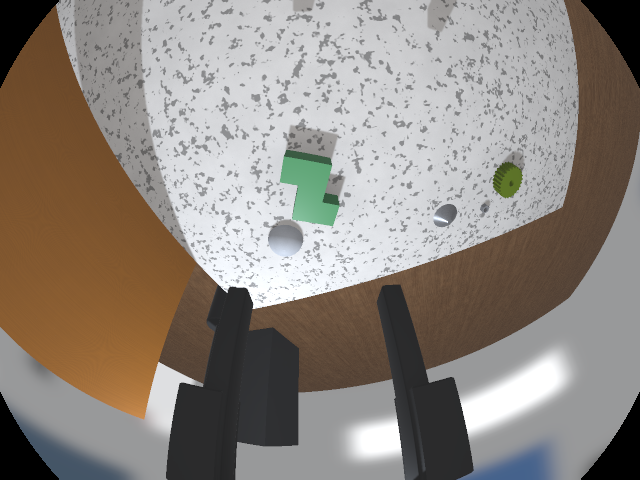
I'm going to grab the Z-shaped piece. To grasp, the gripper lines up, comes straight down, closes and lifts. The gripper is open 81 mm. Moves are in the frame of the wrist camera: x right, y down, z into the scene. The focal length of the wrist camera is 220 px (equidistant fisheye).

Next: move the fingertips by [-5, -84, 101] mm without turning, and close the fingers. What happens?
It's held firmly, and lifts cleanly.

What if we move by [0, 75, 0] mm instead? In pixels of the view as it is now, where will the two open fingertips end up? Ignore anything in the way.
[260, 391] and [370, 389]

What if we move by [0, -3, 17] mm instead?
[257, 287] and [372, 285]

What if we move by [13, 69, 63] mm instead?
[288, 348] and [371, 345]

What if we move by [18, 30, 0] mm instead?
[279, 341] and [400, 335]

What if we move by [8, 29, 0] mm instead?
[266, 339] and [388, 335]

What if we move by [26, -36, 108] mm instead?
[303, 239] and [376, 238]

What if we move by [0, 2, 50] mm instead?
[268, 285] and [363, 283]

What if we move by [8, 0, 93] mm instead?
[285, 274] and [363, 273]
